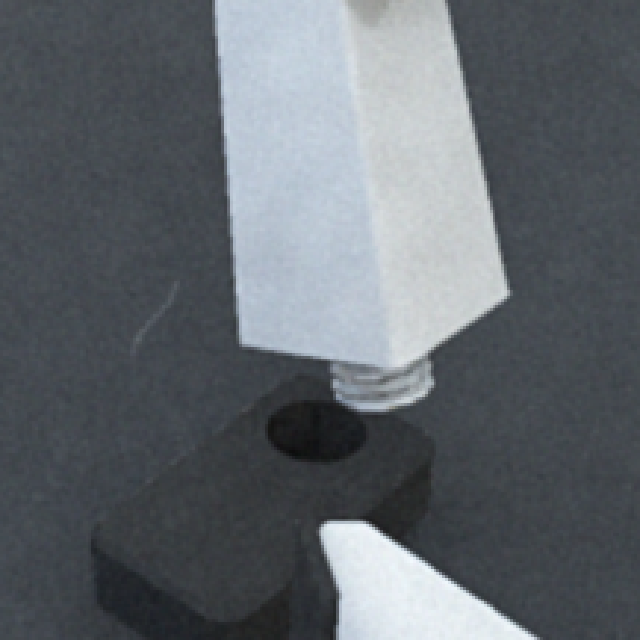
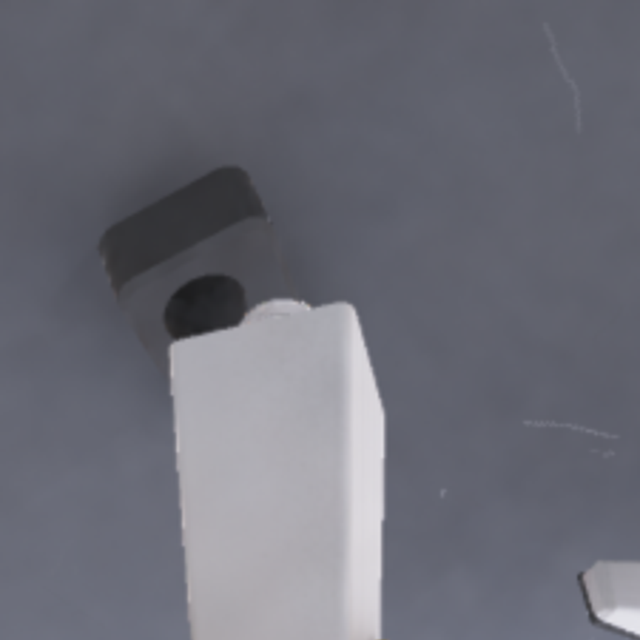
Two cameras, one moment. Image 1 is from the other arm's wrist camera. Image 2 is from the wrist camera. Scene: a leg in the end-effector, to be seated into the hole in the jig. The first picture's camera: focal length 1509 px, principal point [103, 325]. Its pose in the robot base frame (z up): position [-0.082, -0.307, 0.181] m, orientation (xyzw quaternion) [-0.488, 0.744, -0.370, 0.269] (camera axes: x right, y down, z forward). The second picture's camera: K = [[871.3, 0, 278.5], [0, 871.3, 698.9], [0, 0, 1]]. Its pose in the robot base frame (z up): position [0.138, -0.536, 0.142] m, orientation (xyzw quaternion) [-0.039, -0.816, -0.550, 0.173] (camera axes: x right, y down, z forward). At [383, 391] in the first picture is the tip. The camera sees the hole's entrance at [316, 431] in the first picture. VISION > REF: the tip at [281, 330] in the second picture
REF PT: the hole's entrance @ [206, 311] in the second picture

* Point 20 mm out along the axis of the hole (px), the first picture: [321, 336]
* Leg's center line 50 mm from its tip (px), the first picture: [340, 88]
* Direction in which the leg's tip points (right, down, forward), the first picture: [0.19, 0.92, 0.33]
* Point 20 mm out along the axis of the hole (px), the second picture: [238, 390]
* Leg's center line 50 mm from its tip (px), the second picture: [287, 571]
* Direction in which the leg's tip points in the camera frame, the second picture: [-0.02, -0.94, 0.35]
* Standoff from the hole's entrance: 13.6 mm
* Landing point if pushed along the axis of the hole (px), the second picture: [257, 277]
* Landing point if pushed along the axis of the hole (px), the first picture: [378, 455]
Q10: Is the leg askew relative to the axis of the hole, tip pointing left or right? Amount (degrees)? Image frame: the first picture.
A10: Right, 12°
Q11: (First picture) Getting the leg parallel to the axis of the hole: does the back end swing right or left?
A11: Right
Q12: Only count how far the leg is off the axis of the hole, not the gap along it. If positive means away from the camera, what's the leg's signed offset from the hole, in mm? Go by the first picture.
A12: -5.0 mm
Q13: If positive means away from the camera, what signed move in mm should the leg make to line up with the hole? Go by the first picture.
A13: +5.0 mm
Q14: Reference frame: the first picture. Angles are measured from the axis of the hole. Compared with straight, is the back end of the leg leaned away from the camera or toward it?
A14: Away from the camera
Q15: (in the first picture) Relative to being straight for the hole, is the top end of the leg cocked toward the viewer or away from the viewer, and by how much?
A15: Away from the viewer, 14°
